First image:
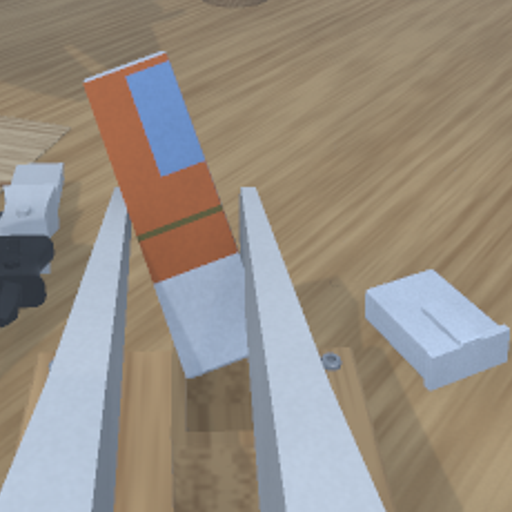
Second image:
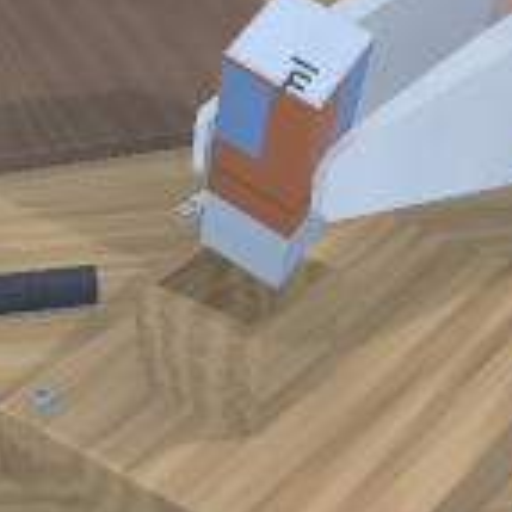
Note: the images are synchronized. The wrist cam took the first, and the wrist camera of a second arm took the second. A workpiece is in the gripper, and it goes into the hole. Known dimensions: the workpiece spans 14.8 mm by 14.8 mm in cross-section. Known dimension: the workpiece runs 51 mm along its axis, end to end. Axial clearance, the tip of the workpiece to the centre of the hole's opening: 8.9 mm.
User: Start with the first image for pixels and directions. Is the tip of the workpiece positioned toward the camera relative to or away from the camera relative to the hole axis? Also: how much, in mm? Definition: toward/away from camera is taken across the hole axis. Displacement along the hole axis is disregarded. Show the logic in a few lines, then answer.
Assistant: The first image: tip at (227, 349), hole at (243, 384)
The second image: tip at (263, 233), hole at (240, 278)
Let g be the gap along the axis, d the offset away from the first image's camera, and s the offset to the right in the first image
s ≈ -2.7 mm
In the first image it looks 5.3 mm out along the axis: 0.74 g + 0.67 d + 0.01 s = 5.3
In the second image it looks 7.4 mm out along the axis: 0.84 g - 0.43 d + 0.33 s = 7.4
Solving: g = 8.9 mm, d = -1.9 mm
=> toward, 1.9 mm

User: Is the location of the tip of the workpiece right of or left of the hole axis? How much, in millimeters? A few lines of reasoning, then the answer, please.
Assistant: Tip at (227, 349), hole at (243, 384)
Gap along the axis ≈ 8.9 mm
Pushed straight in, it lands at (228, 392)
Its miss has a component of 15.5 px left
Scale that way ≈ 5.74 px/mm
Offset = 15.5 / 5.74 = 2.7 mm
=> left, 2.7 mm

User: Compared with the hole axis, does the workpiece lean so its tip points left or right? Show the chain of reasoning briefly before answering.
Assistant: Tip at (227, 349)
50 mm back along its center line: (128, 72)
If it were straight, that would be at (225, 78)
The difference has a component of 104.0 px left
At about 6.04 px/mm, that's 104.0 / 6.04 = 17.2 mm
Its back end leans asin(17.2 / 50) = 20° that way, so its tip points right
=> right

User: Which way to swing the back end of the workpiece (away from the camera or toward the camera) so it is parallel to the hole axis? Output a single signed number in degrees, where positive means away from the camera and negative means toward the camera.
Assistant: -21
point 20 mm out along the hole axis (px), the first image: (243, 287)
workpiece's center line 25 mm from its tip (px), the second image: (279, 149)
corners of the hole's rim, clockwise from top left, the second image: (153, 283), (227, 232), (326, 273), (255, 328)
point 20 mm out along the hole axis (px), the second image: (245, 171)
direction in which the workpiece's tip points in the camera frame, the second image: [-0.08, 0.55, 0.83]
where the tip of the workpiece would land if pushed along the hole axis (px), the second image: (260, 280)
